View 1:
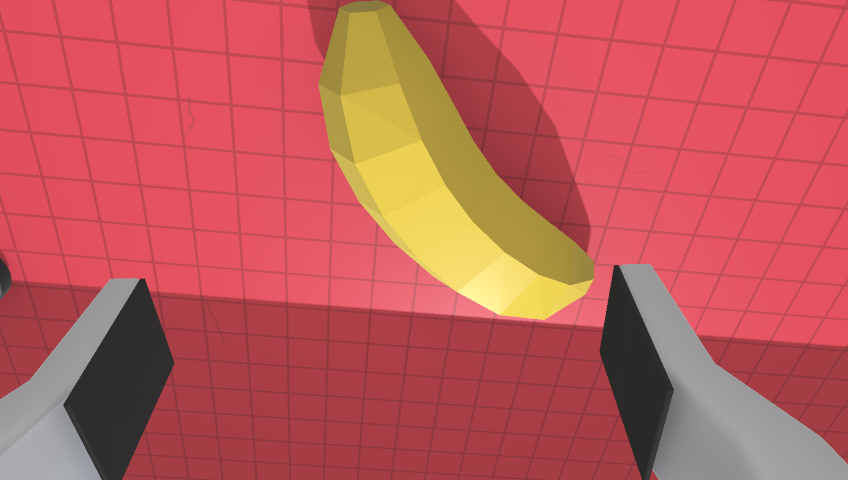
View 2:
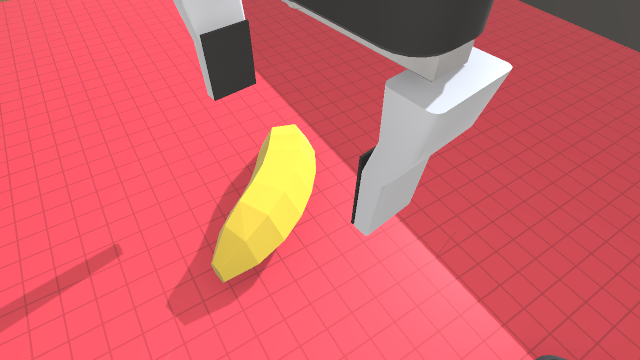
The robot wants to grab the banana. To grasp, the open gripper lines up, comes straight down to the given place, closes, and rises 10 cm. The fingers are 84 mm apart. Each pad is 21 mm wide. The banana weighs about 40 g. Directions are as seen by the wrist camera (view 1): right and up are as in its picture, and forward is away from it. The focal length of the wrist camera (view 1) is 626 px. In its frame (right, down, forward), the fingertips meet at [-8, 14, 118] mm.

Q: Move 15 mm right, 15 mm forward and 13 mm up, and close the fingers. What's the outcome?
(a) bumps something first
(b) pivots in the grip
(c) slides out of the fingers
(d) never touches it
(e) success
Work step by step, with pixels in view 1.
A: Open fingertips: [263, 250] and [657, 239]
Their height above the table: 31 mm
Way in: clear.
Between the pads: nothing. They close 4 mm short of it.
Answer: d
